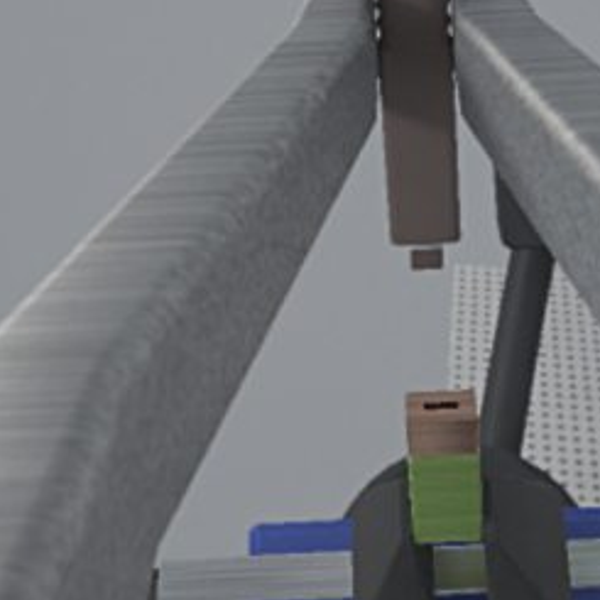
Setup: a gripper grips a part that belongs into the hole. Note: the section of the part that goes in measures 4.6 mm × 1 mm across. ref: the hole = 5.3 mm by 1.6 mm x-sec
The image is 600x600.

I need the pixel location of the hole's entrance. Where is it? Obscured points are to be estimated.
[441, 405]
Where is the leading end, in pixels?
[427, 267]
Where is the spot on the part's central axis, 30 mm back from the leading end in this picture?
[416, 71]
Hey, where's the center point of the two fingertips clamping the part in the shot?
[413, 14]
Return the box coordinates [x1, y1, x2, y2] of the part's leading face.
[410, 265, 443, 270]
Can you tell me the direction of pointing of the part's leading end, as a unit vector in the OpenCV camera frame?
[0.06, 0.91, 0.40]
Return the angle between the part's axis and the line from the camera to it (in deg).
57°
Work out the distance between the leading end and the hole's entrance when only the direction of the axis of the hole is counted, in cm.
2.28 cm
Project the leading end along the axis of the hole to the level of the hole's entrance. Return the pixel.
[434, 399]
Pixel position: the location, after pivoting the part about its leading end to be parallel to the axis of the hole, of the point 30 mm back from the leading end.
[416, 71]
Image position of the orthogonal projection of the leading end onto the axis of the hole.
[434, 273]
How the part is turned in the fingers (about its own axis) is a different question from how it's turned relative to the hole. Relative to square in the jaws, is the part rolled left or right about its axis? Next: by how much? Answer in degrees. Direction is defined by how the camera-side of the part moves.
Can't tell exactly from this view: probably between 14° left and 15° right. A closer look or another angle would help.
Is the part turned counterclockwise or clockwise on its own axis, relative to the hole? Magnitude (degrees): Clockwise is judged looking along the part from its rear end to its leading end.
Hard to tell from this view: somewhere between 5° clockwise and 23° counterclockwise. A closer look or another angle would help.
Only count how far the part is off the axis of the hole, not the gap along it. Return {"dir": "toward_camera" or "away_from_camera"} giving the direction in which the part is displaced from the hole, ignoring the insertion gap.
{"dir": "away_from_camera"}
